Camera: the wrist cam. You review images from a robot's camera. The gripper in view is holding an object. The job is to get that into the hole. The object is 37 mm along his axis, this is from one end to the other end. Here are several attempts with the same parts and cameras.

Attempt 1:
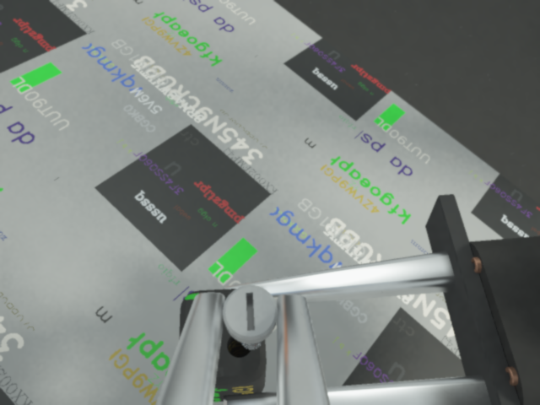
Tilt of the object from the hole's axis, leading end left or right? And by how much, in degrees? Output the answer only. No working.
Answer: 1° right
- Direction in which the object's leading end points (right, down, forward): [-0.02, 0.40, 0.91]

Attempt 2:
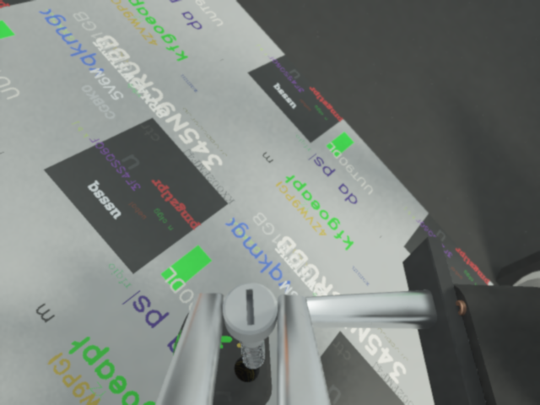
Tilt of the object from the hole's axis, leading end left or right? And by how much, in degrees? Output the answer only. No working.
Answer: 16° right
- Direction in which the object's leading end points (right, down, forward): [-0.01, 0.55, 0.84]

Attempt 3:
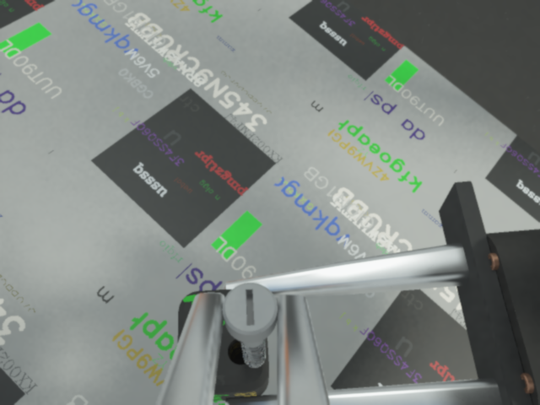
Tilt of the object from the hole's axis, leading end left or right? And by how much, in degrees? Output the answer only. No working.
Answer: 0°
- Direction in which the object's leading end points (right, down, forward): [0.00, 0.54, 0.84]

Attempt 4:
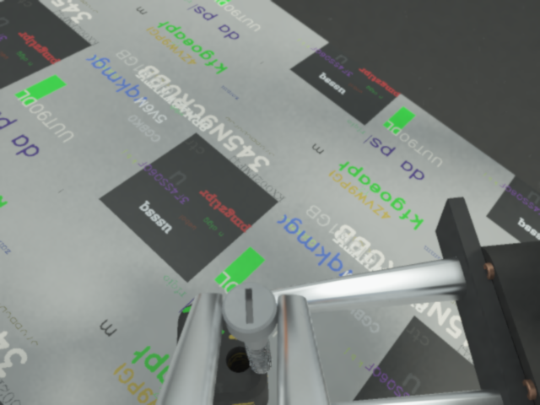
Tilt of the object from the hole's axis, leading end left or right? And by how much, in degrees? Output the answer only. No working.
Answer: 2° right
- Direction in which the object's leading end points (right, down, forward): [0.05, 0.58, 0.81]

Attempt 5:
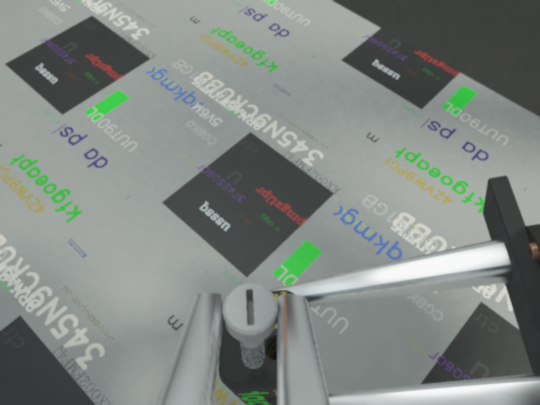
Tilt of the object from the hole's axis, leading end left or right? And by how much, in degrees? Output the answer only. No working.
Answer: 11° left
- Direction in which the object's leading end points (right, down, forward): [-0.01, 0.55, 0.84]

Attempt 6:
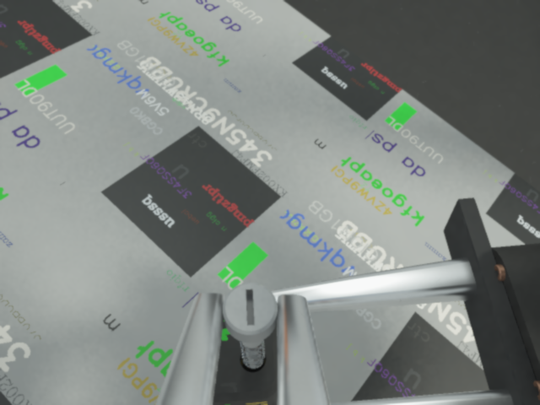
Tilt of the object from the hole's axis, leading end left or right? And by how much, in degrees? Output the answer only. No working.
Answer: 0°
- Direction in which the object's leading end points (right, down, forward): [-0.01, 0.54, 0.84]

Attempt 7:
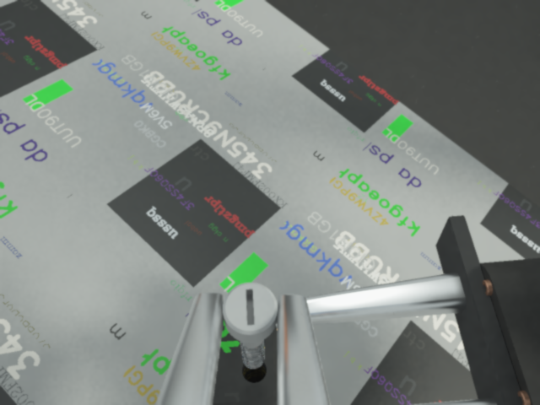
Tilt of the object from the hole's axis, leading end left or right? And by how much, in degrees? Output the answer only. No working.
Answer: 0°
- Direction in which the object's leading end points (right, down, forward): [-0.01, 0.55, 0.84]

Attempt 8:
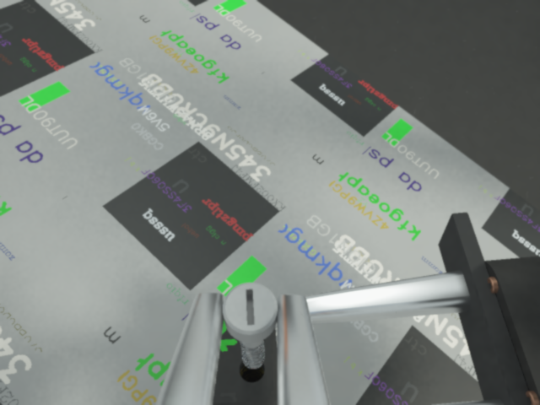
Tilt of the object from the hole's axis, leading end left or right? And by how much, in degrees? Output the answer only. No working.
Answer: 0°
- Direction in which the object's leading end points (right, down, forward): [-0.01, 0.55, 0.84]
